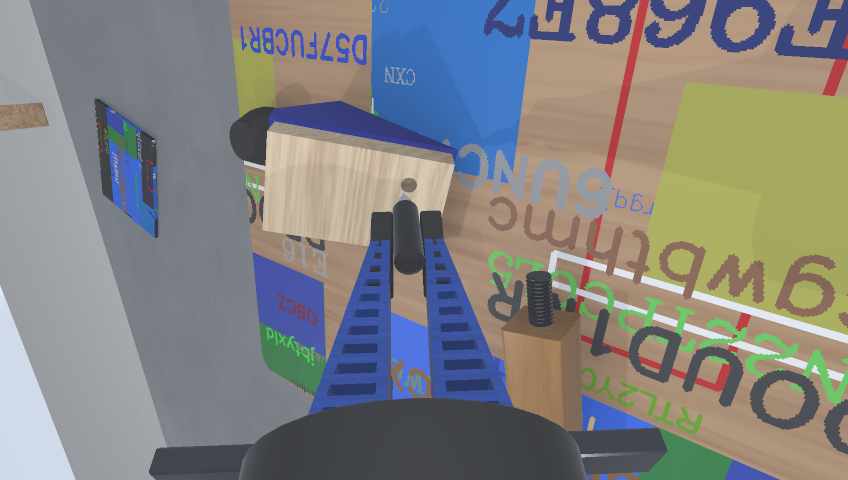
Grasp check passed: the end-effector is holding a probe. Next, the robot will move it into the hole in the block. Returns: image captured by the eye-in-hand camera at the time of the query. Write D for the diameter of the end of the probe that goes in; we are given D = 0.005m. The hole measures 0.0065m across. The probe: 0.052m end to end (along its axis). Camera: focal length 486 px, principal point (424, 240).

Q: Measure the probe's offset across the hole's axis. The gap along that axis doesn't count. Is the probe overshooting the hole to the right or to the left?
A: left
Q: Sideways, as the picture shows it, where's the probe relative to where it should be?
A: Too far left
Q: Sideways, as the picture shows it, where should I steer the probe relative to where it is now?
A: Further right
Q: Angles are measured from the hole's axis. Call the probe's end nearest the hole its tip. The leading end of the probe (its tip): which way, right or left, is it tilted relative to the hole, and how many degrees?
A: Left, 2°
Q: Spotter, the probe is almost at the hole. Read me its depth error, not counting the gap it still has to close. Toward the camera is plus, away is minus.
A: -0.9 mm
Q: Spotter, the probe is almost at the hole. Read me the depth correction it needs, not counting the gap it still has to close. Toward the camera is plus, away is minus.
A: +0.9 mm
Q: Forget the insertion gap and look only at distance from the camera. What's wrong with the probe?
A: Too far from the camera.
